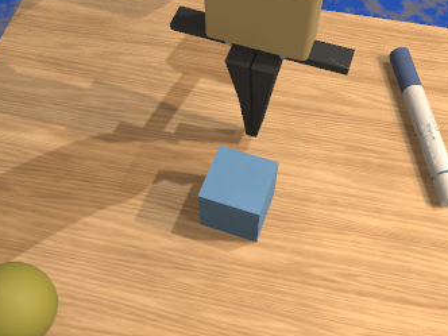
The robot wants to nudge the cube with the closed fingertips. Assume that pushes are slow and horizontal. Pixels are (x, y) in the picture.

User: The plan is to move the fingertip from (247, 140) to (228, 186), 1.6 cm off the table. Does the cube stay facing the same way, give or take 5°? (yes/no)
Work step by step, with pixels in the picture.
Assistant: In the picture, it goes mostly down.
The center of mass is at (238, 194).
The push's line passes left of the center of mass.
Pushing down, left of the center of mass, turns it counterclockwise.
Answer: no
